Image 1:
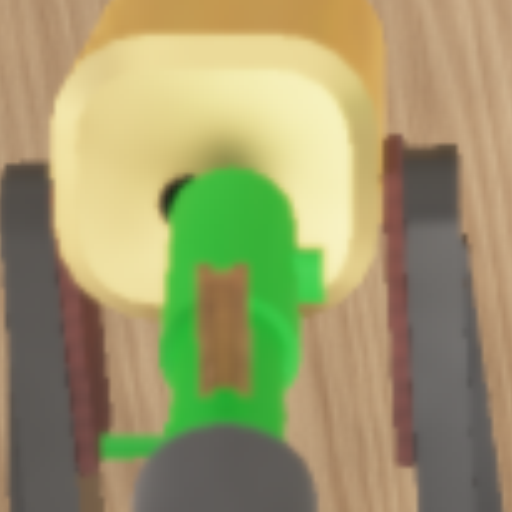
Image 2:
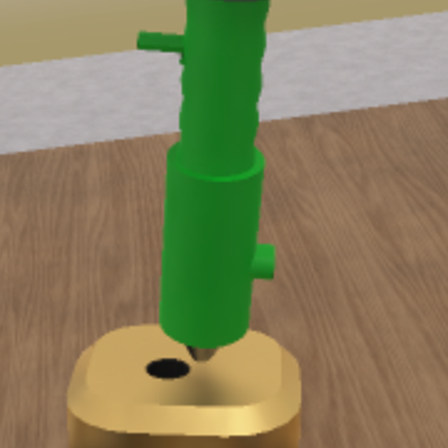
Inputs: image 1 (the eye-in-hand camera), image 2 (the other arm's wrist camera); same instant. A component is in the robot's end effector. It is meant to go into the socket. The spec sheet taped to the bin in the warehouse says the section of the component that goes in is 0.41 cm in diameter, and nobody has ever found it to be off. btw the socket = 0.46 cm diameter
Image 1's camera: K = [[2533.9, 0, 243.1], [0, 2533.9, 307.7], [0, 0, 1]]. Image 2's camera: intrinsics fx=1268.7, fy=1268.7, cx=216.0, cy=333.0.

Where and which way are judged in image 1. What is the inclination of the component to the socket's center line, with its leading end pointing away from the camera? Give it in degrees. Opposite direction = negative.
-8

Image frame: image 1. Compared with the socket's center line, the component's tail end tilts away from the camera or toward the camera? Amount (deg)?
away, 8°

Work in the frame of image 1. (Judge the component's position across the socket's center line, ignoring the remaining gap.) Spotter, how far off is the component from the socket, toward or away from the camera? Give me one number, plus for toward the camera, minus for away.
+2.0 mm

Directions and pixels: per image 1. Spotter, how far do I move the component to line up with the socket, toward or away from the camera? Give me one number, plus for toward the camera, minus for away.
-2.0 mm

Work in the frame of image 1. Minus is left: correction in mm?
-3.2 mm

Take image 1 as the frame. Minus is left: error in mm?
3.2 mm
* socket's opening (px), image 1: [189, 205]
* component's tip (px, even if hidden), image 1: [234, 198]
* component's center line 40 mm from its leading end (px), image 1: [225, 478]
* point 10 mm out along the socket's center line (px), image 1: [176, 245]
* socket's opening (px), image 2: [168, 368]
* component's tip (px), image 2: [201, 356]
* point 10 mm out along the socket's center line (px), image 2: [167, 285]
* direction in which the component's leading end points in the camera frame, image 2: [-0.07, 0.81, 0.58]
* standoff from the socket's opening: 1.2 mm
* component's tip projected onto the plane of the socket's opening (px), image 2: [201, 365]
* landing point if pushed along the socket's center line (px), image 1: [235, 193]
